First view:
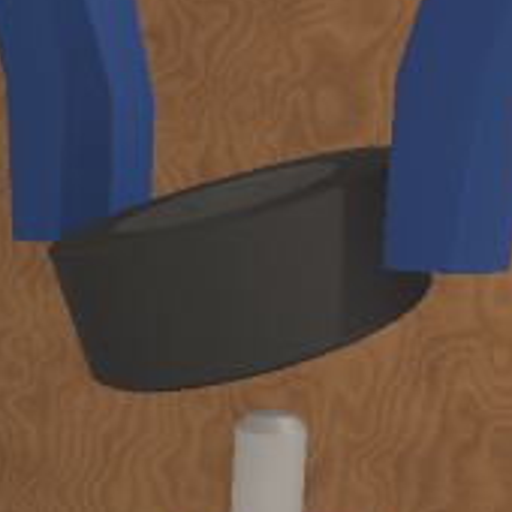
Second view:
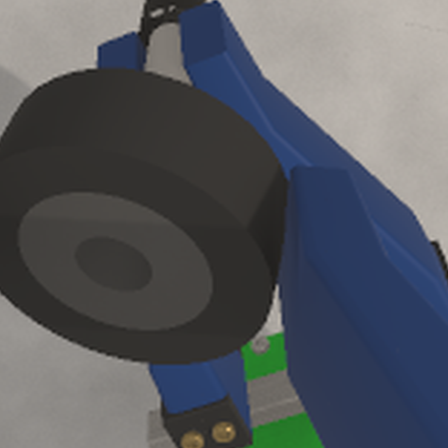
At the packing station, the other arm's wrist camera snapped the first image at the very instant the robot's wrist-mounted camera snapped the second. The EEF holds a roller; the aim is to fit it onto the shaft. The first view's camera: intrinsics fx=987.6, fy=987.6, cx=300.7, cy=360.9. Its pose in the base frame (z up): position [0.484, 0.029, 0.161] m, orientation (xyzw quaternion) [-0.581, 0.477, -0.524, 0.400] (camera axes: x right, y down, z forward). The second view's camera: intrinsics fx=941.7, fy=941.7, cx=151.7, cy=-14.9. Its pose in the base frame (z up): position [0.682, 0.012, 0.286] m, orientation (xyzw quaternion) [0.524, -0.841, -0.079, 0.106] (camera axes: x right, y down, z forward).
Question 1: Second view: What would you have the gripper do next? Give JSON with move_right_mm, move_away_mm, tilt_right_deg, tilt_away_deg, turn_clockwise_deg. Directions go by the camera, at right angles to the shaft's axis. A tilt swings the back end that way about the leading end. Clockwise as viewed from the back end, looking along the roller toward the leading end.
{"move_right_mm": 1.9, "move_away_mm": -0.8, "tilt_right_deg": 10, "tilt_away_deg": -18, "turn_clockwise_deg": 0}
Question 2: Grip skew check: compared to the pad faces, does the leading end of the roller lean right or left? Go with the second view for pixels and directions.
right
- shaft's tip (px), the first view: [272, 413]
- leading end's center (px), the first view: [261, 322]
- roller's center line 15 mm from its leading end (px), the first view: [230, 215]
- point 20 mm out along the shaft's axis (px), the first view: [280, 265]
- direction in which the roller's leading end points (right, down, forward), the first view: [0.26, 0.92, 0.30]
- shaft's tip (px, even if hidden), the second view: [161, 139]
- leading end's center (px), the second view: [145, 178]
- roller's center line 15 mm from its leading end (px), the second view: [118, 251]
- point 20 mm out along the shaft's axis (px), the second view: [155, 201]
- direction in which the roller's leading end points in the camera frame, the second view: [0.26, -0.56, 0.78]
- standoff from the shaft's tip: 12 mm
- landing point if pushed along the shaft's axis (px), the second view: [150, 142]
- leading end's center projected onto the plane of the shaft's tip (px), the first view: [257, 412]
